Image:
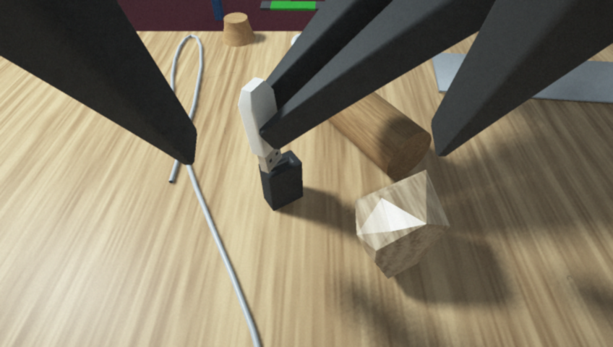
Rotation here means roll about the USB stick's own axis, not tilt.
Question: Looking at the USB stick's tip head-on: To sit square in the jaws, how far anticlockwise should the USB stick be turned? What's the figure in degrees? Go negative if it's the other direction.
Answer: 27
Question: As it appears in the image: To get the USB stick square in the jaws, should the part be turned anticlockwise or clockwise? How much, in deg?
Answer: 27 degrees clockwise
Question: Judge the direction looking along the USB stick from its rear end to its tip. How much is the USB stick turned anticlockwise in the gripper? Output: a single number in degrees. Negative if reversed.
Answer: 27
